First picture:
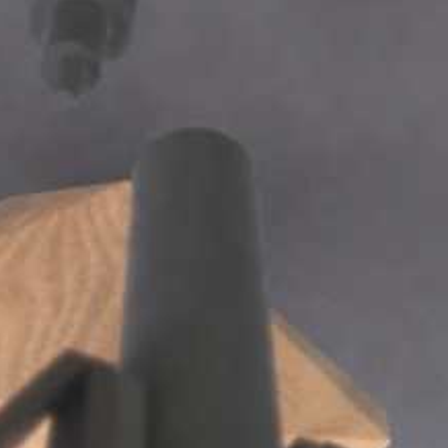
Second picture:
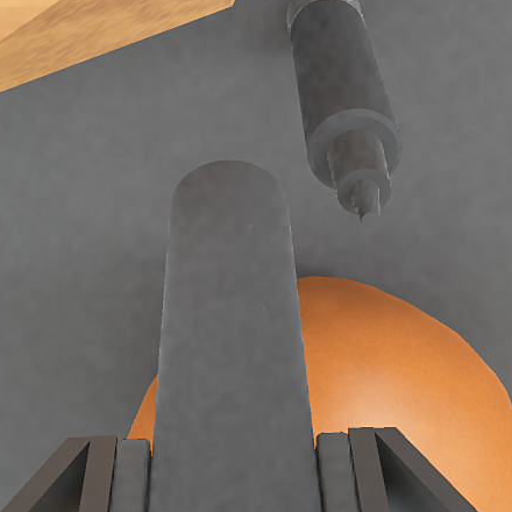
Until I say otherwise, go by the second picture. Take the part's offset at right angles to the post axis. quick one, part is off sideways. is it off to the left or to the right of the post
to the left

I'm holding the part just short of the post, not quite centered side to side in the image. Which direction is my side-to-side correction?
Rightward.

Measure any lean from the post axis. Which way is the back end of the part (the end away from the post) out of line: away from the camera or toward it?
Away from the camera

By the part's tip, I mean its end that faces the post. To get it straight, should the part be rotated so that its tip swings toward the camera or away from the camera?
Away from the camera

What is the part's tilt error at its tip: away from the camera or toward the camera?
The tip is off by 2° toward the camera.

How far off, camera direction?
3 mm too close to the camera.
